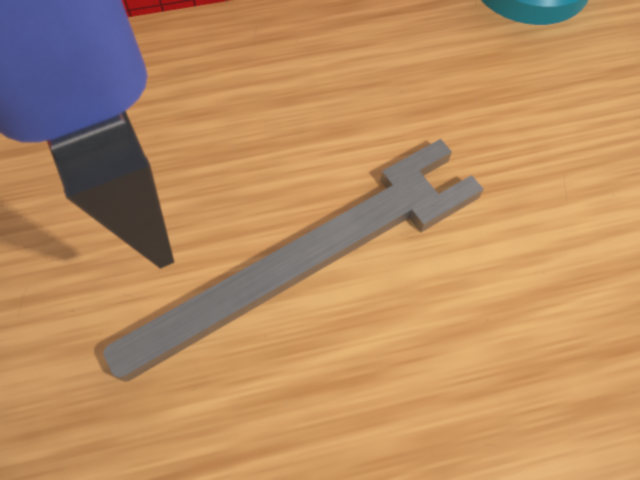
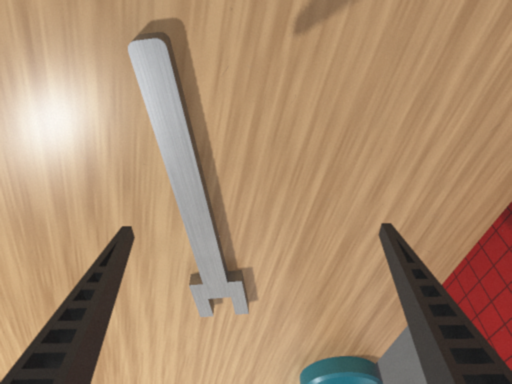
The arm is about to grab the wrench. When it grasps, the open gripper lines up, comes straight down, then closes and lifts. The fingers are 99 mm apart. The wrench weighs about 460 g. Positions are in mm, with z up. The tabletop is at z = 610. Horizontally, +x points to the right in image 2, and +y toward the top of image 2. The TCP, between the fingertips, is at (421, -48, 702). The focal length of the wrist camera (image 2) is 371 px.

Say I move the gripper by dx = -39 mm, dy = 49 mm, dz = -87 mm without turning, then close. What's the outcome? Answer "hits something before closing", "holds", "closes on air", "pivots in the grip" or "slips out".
pivots in the grip

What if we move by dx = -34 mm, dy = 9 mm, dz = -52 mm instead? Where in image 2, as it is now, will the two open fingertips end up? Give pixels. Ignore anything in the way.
(86, 145) and (286, 142)

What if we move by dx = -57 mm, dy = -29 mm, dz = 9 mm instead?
(9, 296) and (239, 294)

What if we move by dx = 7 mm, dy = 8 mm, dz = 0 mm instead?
(147, 216) and (402, 213)

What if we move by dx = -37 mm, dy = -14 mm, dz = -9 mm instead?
(62, 241) and (285, 239)
